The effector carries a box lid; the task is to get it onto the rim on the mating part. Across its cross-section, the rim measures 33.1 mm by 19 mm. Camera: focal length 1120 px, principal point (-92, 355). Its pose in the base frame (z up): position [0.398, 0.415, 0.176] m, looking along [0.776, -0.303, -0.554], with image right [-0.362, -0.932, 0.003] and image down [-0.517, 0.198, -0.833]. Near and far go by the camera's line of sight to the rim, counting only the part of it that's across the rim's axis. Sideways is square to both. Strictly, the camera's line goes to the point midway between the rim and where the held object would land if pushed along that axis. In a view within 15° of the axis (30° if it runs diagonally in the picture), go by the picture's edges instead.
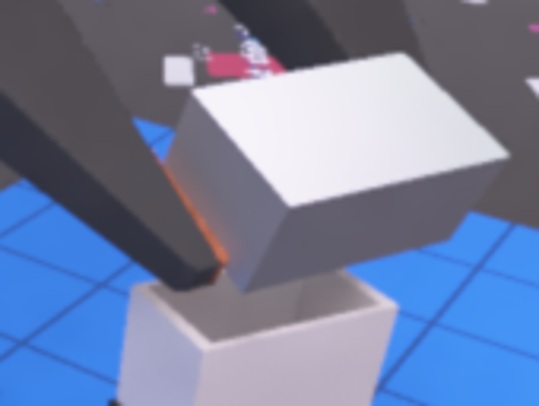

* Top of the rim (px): (263, 295)
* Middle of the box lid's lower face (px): (301, 212)
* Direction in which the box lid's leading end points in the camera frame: [-0.13, 0.63, 0.77]
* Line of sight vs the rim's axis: 61 degrees
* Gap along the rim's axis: 11.7 mm
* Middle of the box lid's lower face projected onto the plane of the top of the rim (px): (286, 283)
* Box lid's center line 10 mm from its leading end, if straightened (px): (315, 147)
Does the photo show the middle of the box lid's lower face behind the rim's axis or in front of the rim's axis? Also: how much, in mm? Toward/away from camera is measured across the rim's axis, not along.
4.9 mm behind
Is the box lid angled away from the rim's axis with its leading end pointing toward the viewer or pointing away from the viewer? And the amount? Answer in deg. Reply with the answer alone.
13 degrees away
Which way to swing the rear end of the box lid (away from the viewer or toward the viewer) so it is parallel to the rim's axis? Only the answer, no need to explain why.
Away
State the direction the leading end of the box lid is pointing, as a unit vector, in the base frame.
[0.32, 0.02, -0.95]
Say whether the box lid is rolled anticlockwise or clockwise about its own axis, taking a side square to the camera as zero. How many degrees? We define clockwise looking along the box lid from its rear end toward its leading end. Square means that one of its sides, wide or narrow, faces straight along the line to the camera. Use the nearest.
36 degrees clockwise
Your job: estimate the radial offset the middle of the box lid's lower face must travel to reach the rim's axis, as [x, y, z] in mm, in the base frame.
[-1.8, 5.4, 0.0]
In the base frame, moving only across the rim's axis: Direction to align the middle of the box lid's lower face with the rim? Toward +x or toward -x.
-x
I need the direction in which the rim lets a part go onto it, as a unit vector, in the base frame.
[0.00, 0.00, -1.00]
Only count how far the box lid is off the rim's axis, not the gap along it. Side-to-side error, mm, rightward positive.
2.8 mm
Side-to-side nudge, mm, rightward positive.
-2.8 mm
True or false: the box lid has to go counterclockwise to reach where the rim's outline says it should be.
False.
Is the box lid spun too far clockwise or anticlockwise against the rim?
anticlockwise
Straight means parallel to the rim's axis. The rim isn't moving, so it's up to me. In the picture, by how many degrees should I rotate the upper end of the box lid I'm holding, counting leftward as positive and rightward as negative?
13°
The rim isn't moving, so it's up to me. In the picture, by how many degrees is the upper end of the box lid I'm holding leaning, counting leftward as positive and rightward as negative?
-13°
